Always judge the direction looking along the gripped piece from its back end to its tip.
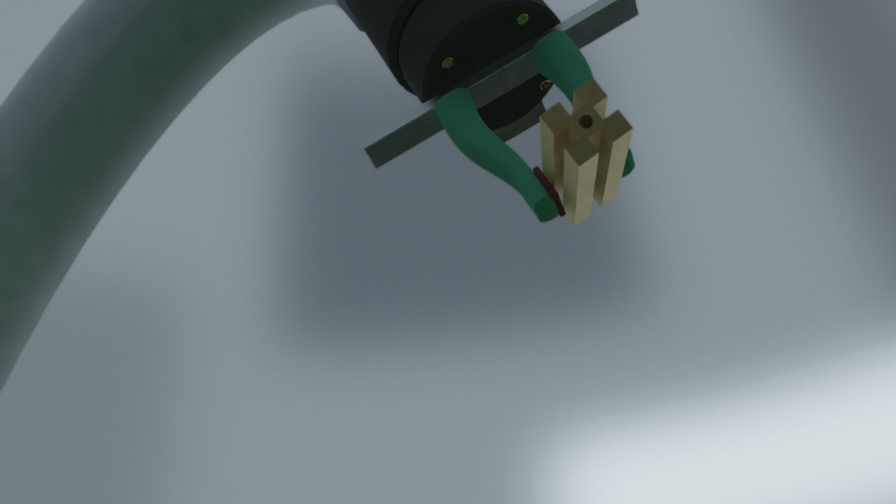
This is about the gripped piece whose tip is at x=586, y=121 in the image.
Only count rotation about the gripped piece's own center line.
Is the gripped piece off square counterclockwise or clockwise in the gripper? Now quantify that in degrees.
Clockwise, 5°
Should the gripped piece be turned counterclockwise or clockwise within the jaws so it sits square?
Counterclockwise
